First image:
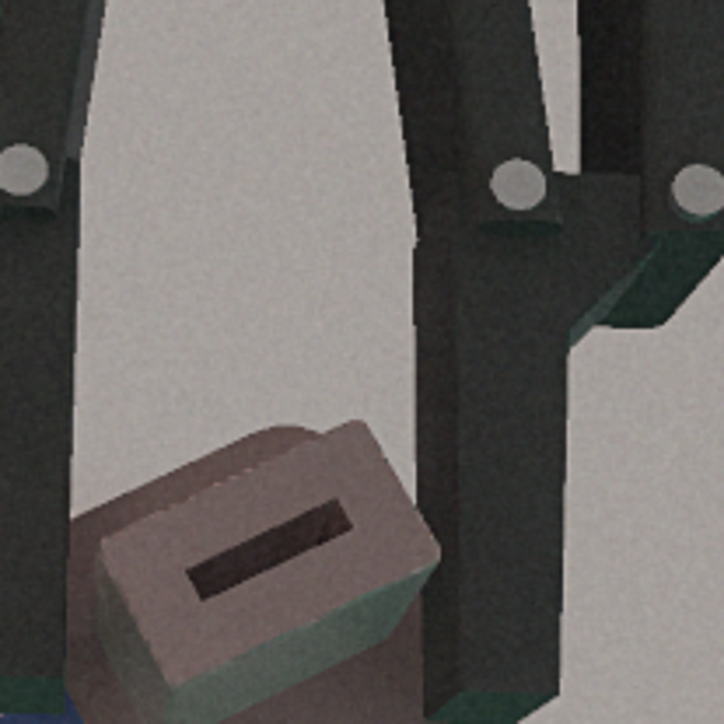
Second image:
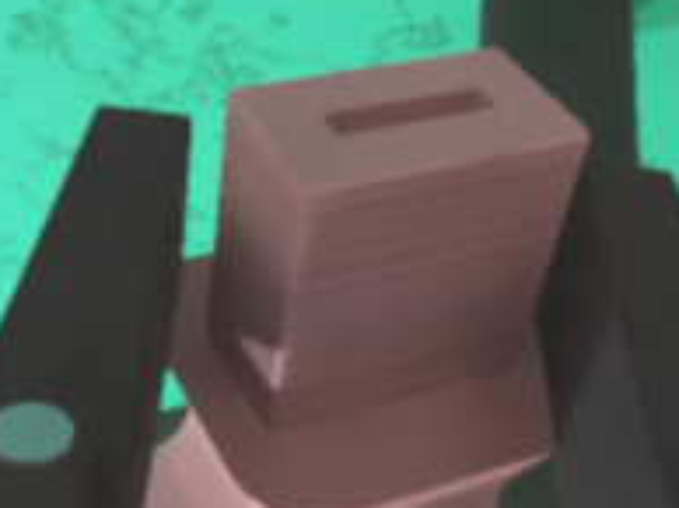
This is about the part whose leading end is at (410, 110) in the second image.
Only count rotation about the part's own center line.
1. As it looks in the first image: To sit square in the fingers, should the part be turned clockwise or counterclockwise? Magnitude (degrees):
Clockwise, 28 degrees
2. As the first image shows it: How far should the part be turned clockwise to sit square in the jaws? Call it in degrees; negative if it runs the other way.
28
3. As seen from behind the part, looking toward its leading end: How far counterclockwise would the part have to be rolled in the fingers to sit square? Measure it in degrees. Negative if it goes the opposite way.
28
